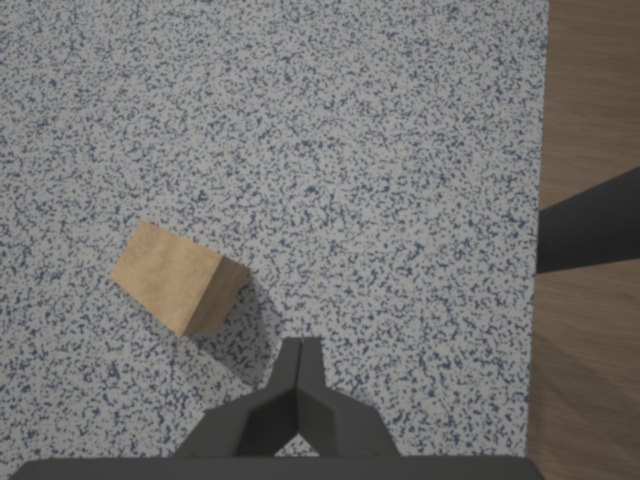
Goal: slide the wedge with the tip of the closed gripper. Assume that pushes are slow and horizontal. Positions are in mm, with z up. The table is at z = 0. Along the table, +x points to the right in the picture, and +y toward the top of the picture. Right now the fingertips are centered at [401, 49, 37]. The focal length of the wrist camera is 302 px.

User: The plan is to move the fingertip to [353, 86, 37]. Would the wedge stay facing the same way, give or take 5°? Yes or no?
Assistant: No

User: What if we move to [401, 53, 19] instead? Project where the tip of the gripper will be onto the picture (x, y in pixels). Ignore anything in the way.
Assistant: [306, 341]
